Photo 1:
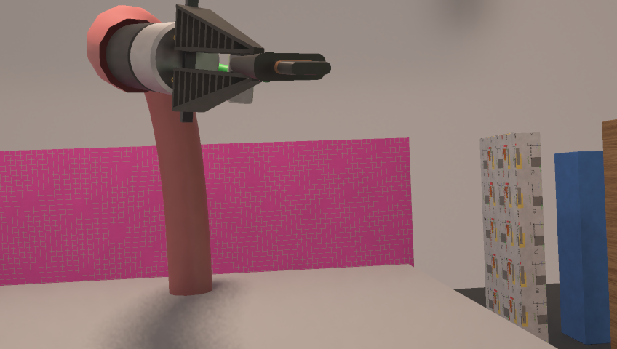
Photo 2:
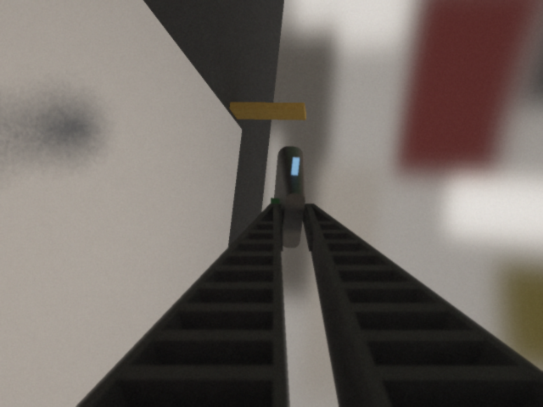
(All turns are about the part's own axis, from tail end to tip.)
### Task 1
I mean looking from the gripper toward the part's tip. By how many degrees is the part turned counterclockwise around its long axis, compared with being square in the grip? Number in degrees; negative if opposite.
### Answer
-5

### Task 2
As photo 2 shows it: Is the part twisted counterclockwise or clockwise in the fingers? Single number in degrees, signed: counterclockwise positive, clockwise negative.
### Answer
-5

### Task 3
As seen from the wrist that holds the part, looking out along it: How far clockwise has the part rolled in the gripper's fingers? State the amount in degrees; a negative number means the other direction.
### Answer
+5
